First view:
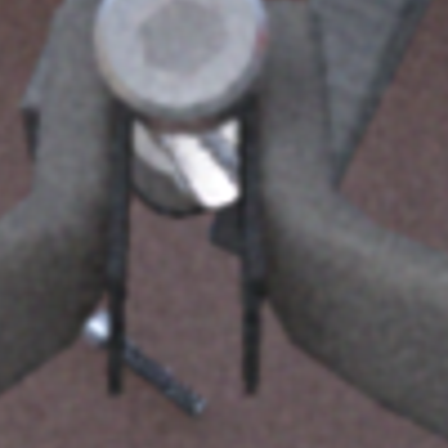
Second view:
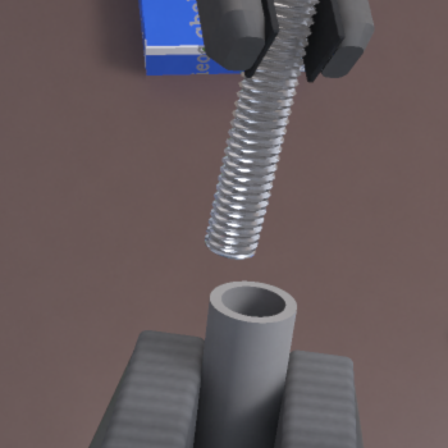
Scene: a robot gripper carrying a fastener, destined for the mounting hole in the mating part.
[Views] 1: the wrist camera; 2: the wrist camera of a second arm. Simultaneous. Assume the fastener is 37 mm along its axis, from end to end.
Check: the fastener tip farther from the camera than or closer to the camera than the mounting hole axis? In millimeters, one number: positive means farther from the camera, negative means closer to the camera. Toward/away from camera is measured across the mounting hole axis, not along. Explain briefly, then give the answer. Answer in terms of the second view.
Tip at (229, 247), mounting hole at (253, 301)
Gap along the axis ≈ 4.5 mm
Pushed straight in, it lands at (225, 283)
Its miss has a component of 14.1 px farther from the camera
Scale that way ≈ 4.03 px/mm
Offset = 14.1 / 4.03 = 3.5 mm
Answer: 3.5

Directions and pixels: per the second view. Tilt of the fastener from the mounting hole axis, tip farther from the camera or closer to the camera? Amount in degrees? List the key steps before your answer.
Tip at (229, 247)
20 mm back along its center line: (270, 76)
If it were straight, that would be at (250, 71)
The difference has a component of 0.9 px closer to the camera
At about 2.31 px/mm, that's 0.9 / 2.31 = 0.4 mm
Its tail end leans asin(0.4 / 20) = 1° that way, so its tip points farther from the camera
Answer: farther, 1°

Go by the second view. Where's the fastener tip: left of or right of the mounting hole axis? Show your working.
Tip at (229, 247), mounting hole at (253, 301)
Gap along the axis ≈ 4.5 mm
Pushed straight in, it lands at (225, 283)
Its miss has a component of 30.2 px left
Scale that way ≈ 8.91 px/mm
Offset = 30.2 / 8.91 = 3.4 mm
Answer: left

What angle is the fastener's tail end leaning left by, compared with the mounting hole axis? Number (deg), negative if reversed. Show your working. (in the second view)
Tip at (229, 247)
20 mm back along its center line: (270, 76)
If it were straight, that would be at (250, 71)
The difference has a component of 20.1 px right
At about 9.85 px/mm, that's 20.1 / 9.85 = 2.0 mm
Its tail end leans asin(2.0 / 20) = 6° that way, so its tip points left
Answer: -6

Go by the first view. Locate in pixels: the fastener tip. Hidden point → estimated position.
(213, 163)

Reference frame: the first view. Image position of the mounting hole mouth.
(188, 110)

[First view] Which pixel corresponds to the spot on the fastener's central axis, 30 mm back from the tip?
(188, 62)

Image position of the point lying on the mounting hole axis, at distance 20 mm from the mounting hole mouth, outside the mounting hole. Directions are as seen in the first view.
(196, 60)

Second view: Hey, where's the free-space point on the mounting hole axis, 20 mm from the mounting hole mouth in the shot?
(277, 128)

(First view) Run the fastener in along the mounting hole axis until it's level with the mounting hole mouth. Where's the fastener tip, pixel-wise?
(211, 171)
